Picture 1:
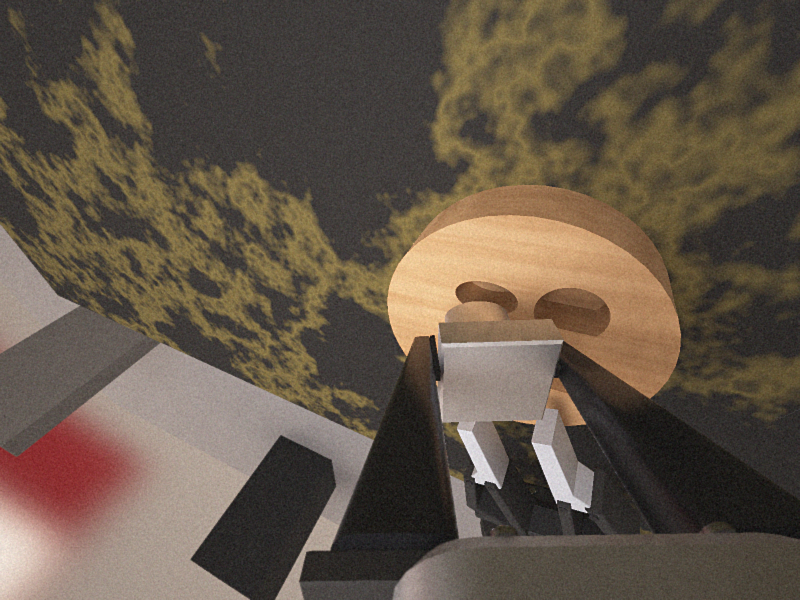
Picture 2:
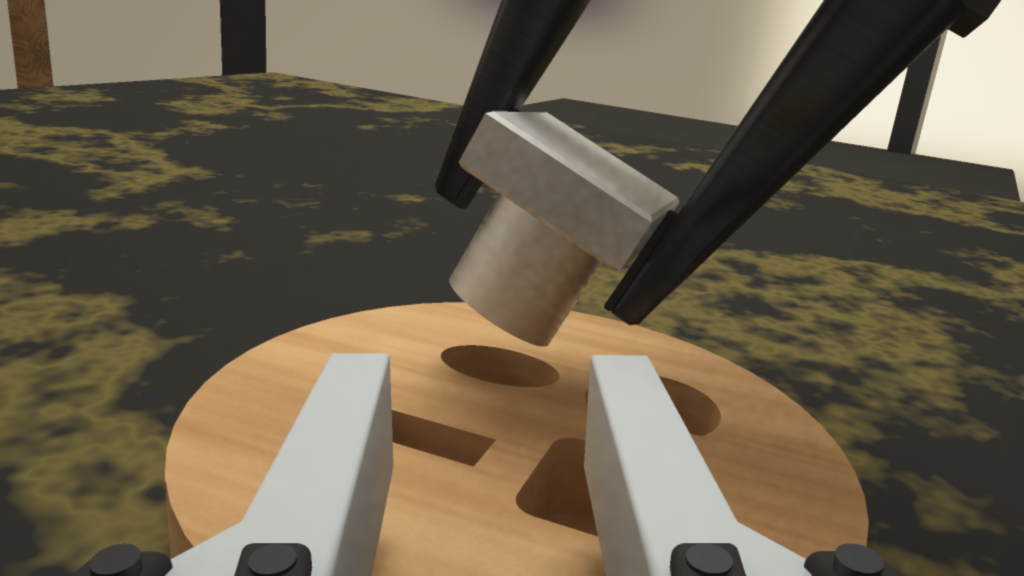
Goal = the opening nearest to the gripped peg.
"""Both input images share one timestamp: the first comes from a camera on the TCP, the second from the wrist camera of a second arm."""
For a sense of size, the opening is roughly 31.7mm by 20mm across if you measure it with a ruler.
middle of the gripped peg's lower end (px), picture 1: [475, 317]
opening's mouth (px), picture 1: [485, 298]
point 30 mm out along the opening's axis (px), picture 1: [470, 338]
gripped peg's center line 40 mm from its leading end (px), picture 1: [494, 378]
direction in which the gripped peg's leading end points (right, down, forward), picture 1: [0.01, -0.55, 0.84]
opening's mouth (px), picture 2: [499, 365]
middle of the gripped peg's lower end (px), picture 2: [499, 310]
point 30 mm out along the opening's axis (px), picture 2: [509, 252]
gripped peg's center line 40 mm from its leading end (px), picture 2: [583, 172]
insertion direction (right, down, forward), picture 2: [-0.09, 0.93, 0.35]
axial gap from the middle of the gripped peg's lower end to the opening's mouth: 15 mm
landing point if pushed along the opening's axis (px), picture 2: [494, 364]
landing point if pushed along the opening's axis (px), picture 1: [483, 298]

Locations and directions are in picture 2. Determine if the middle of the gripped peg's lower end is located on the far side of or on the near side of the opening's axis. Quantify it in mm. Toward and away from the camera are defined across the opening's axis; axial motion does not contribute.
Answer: 0 mm

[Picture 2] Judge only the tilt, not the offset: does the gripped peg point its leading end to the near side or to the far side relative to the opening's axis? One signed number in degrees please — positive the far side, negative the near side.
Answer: 2

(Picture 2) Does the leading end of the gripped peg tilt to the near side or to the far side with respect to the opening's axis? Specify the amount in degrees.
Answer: far side, 2°

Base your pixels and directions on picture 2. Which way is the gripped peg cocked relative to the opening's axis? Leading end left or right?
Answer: left

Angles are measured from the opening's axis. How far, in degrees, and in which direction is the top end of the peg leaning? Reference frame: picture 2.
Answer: 24° to the right

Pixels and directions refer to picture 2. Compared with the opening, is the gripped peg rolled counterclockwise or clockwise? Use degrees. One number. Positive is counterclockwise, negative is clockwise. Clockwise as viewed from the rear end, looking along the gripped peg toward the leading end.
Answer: 0
